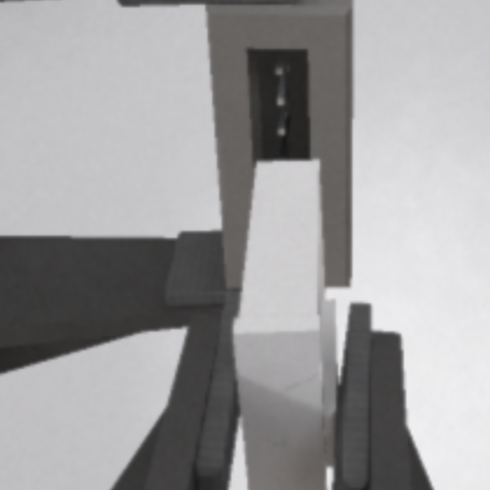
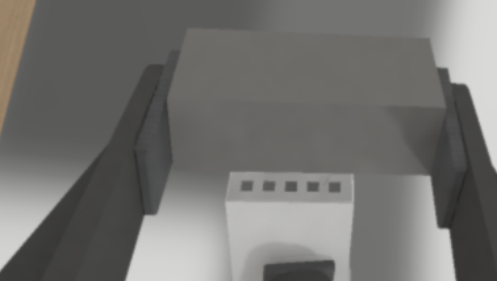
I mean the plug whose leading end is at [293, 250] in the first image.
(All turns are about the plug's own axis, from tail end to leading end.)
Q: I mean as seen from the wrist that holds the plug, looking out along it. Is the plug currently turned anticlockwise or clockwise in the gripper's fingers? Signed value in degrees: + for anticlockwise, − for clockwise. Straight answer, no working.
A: 7

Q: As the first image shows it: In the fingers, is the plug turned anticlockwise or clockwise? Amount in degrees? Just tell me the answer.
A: 7 degrees anticlockwise

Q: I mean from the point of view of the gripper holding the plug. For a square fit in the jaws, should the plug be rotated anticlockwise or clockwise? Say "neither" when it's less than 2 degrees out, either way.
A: clockwise

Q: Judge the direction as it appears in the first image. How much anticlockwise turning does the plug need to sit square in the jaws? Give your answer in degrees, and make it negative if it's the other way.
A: -7
